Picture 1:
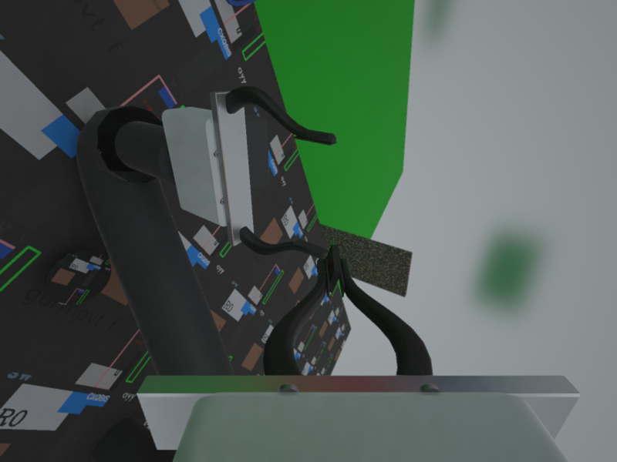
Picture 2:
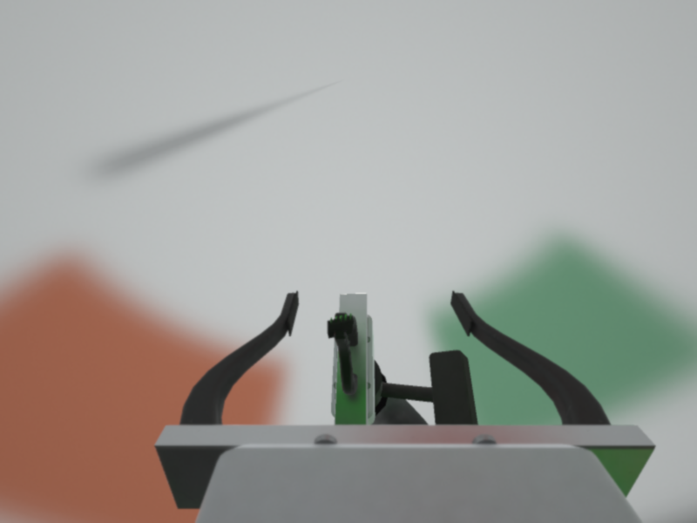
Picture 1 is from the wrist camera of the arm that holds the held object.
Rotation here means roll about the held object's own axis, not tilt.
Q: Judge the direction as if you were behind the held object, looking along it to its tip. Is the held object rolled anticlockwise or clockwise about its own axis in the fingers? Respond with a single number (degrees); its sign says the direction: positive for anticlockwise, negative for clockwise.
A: -16
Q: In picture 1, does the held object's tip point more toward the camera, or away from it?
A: away
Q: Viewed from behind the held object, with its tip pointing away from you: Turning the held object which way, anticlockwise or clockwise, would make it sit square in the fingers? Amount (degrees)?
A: anticlockwise, 16°
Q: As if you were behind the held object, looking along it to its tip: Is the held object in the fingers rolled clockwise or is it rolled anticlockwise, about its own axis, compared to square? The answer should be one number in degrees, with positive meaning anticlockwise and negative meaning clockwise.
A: -16
